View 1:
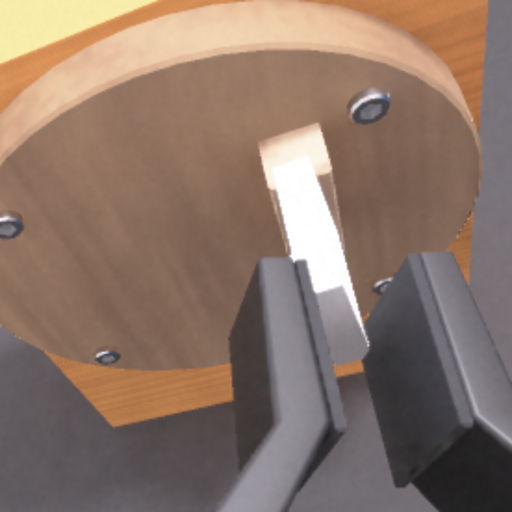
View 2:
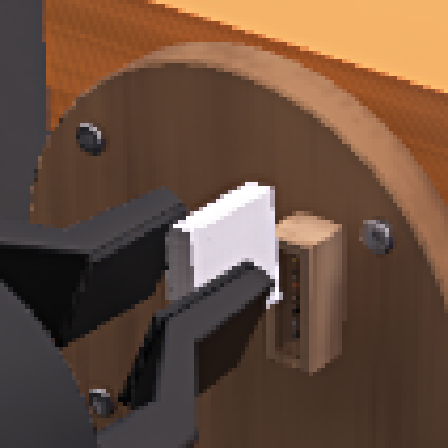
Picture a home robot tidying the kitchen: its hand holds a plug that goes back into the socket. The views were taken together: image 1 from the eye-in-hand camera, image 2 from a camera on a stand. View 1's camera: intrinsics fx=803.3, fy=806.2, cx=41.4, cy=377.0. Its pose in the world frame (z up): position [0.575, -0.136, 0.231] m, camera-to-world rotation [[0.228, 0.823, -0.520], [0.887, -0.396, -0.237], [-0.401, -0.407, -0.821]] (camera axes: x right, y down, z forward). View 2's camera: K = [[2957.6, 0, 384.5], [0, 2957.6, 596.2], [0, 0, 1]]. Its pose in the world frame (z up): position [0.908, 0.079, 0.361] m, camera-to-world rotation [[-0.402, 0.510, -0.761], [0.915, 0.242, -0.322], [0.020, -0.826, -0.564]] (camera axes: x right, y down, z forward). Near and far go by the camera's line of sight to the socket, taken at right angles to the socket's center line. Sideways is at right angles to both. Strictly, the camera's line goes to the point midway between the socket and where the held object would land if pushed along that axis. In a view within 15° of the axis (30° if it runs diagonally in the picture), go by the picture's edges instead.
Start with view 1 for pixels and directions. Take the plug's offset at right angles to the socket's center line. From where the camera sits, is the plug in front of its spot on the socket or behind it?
in front
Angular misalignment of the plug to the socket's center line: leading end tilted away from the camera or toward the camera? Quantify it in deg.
away, 1 degree
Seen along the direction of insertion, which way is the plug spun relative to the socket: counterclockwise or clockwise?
It's spun counterclockwise.
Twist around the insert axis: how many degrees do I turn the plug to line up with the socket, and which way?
6°, clockwise
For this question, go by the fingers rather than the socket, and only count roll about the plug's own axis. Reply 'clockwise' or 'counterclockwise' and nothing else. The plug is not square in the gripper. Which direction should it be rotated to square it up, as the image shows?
clockwise
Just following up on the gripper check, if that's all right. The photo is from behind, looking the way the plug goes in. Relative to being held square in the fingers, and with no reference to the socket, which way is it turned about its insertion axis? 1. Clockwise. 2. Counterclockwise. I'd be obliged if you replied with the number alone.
2
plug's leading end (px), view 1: (306, 201)
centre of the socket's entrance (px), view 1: (310, 224)
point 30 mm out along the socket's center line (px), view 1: (350, 378)
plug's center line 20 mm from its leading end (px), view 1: (334, 311)
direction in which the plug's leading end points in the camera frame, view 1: [-0.04, -0.88, 0.48]
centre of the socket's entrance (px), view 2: (287, 304)
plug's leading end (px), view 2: (265, 240)
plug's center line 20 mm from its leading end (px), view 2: (193, 282)
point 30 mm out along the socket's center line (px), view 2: (182, 372)
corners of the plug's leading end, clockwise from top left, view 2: (249, 182), (273, 187), (281, 298), (258, 292)
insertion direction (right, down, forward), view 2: [0.57, -0.45, 0.68]
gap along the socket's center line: 6.4 mm
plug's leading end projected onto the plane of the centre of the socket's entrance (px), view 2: (287, 227)
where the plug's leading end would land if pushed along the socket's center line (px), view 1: (298, 169)
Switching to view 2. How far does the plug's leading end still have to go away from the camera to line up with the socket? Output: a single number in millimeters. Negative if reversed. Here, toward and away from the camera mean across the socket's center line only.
10.2
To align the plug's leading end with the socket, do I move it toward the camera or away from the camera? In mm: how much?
away, 10.2 mm
